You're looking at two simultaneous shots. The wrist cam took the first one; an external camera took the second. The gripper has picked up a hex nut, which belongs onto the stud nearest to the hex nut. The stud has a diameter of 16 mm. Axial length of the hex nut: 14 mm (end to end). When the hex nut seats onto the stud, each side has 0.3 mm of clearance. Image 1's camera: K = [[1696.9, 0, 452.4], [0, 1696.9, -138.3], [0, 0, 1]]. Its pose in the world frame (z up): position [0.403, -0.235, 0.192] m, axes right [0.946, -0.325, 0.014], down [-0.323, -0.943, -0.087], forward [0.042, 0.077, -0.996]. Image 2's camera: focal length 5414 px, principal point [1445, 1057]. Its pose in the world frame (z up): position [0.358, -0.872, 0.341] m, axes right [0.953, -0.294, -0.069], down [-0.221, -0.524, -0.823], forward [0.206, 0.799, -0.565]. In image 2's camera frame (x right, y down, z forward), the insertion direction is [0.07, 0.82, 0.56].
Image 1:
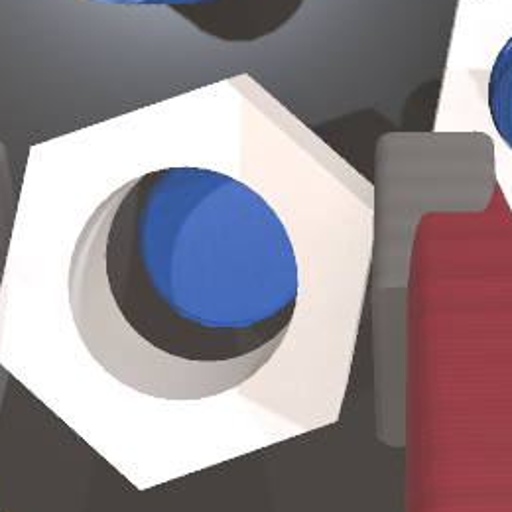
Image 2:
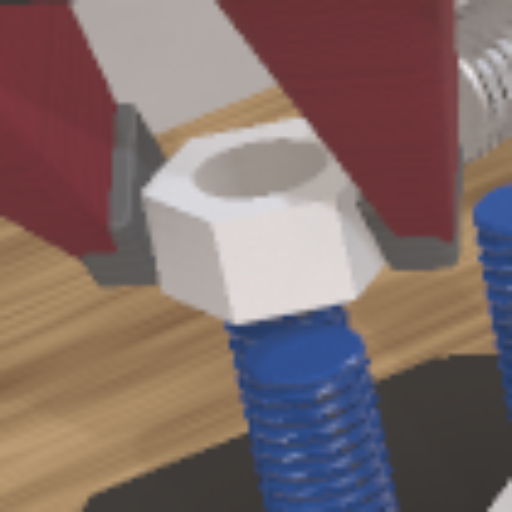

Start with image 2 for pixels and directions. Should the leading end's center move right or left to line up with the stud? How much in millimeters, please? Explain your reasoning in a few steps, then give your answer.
Leading end at [283, 270], stud at [301, 350]
Gap along the axis ≈ 10.9 mm
Pushed straight on, it lands at [299, 351]
Its miss has a component of 2.0 px left
Scale that way ≈ 8.2 px/mm
Offset = 2.0 / 8.2 = 0.2 mm
Answer: right, 0.2 mm

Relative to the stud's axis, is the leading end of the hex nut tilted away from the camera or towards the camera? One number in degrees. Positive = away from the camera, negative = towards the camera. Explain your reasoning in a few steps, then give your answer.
Leading end at [283, 270]
10 mm back along its center line: [266, 195]
If it were straight, that would be at [267, 195]
The difference has a component of 0.1 px away from the camera
At about 3.42 px/mm, that's 0.1 / 3.42 = 0.0 mm
Its back end leans asin(0.0 / 10) = 0° that way
Answer: 0

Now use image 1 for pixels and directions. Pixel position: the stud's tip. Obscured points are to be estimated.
[228, 236]

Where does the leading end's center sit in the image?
[209, 255]

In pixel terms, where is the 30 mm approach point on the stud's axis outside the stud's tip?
[176, 294]

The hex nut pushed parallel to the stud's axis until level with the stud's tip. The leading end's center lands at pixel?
[225, 237]
